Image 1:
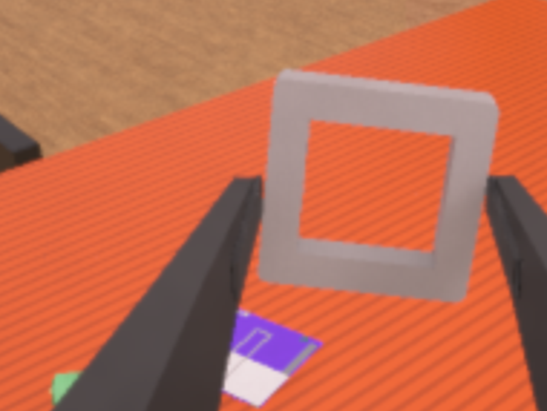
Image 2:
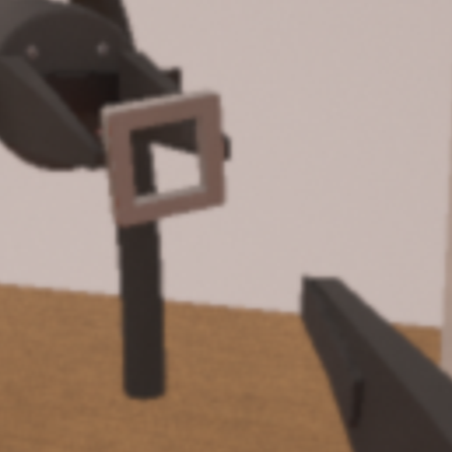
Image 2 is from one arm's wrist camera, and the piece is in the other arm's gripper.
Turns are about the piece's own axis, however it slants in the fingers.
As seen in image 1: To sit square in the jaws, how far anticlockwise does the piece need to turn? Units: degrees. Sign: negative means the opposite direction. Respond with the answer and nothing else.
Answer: +7
